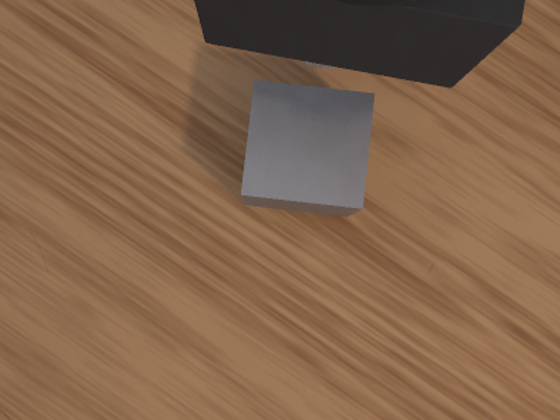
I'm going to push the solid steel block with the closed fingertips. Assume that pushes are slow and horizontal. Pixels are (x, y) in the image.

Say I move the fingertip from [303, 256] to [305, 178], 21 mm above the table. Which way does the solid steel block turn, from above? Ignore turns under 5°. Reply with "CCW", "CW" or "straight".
straight
